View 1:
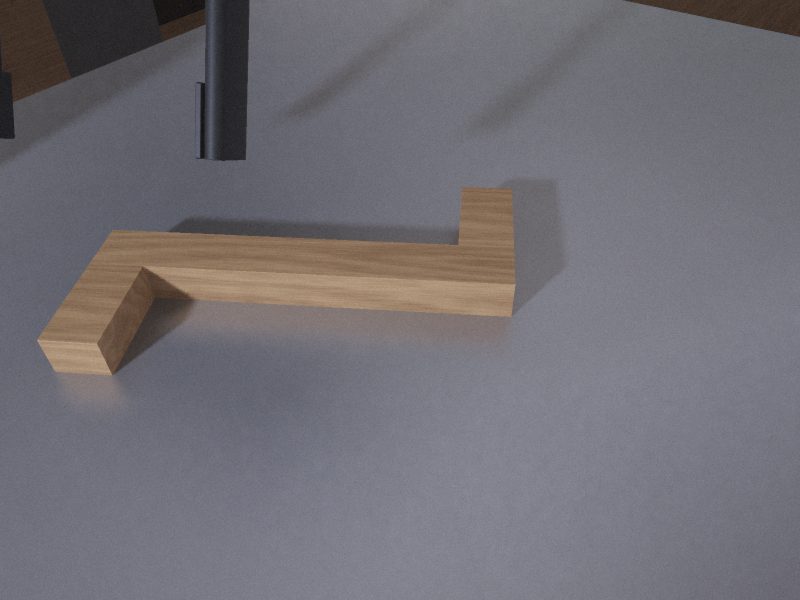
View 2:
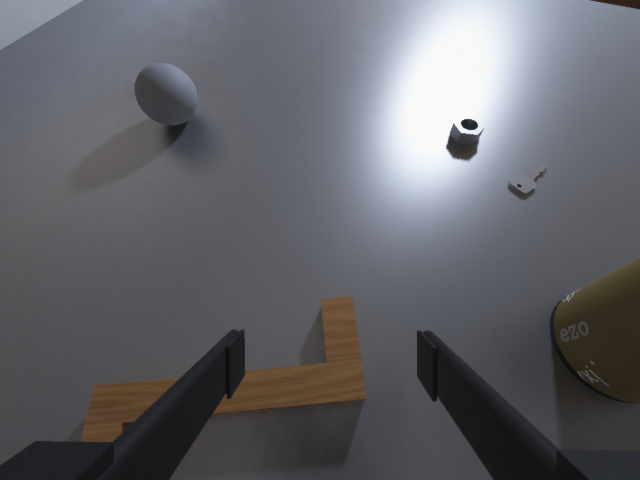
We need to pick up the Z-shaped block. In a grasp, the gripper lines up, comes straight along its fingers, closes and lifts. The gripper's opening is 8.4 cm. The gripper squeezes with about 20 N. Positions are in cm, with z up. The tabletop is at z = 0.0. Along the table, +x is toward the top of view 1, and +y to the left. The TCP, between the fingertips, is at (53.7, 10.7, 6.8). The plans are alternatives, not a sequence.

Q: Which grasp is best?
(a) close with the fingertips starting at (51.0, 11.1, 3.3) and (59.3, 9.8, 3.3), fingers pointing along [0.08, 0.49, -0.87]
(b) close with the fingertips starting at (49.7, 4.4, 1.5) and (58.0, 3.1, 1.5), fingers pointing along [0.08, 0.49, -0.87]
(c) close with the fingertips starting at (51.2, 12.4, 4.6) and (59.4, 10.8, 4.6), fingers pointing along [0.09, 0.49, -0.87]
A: (b)

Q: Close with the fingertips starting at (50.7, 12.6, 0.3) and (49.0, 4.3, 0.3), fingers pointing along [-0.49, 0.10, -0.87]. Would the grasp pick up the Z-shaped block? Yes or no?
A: No

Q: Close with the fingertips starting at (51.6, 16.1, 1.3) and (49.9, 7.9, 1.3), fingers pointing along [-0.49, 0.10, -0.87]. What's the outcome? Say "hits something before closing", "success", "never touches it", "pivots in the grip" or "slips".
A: success

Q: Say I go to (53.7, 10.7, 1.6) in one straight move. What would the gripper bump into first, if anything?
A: The Z-shaped block

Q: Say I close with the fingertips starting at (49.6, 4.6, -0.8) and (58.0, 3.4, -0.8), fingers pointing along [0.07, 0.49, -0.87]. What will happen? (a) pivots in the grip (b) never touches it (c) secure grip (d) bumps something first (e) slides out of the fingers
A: d
